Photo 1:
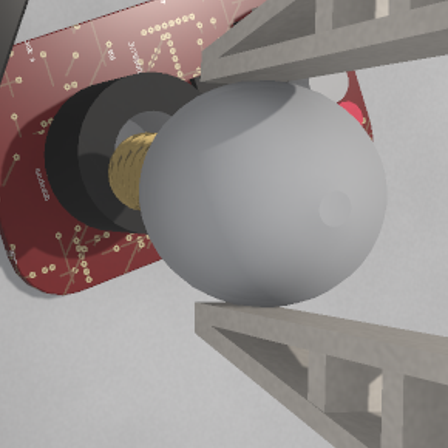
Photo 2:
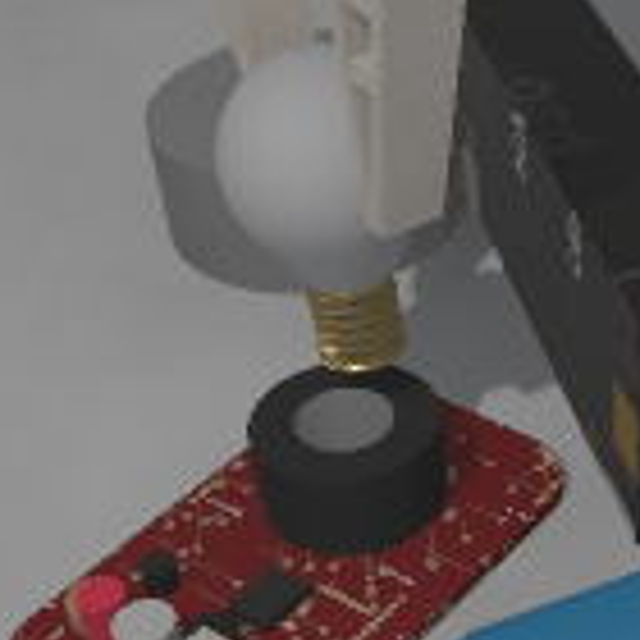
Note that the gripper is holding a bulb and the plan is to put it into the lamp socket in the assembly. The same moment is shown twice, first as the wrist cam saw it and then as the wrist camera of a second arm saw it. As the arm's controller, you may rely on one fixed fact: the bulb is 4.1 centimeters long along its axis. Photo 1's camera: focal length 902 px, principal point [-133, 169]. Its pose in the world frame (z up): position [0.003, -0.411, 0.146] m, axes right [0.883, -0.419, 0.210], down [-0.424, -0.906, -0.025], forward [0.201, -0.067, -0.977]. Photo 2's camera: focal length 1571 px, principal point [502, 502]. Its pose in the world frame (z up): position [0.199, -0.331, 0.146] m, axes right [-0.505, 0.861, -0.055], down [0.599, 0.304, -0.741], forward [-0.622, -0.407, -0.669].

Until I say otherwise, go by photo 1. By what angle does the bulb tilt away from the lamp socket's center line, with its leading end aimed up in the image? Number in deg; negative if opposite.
7
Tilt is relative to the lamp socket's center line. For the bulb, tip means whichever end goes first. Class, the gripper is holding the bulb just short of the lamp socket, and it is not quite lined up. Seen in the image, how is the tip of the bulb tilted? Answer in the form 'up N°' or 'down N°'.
up 7°
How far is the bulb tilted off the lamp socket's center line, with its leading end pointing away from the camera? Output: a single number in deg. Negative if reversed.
1
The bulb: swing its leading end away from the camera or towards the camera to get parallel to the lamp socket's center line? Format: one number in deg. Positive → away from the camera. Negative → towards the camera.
-1
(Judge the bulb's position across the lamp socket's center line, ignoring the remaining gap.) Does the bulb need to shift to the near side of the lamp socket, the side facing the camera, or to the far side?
far
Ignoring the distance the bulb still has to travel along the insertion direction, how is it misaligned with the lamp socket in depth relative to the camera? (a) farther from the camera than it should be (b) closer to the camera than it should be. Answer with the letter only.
b
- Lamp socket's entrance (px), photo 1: [153, 153]
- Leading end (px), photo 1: [143, 171]
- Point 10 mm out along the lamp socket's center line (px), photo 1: [188, 150]
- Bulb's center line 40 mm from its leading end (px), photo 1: [328, 207]
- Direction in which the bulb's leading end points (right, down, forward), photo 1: [-0.19, -0.10, 0.98]
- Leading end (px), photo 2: [363, 350]
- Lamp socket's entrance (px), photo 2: [344, 418]
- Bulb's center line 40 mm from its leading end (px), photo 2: [308, 58]
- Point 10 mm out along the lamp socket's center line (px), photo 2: [334, 358]
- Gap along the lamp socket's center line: 6.8 mm
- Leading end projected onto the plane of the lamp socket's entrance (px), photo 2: [369, 391]
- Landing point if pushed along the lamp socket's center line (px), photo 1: [120, 172]
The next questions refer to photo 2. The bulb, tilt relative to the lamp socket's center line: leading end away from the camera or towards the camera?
Towards
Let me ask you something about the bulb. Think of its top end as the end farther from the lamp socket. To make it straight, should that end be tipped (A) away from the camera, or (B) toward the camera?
B
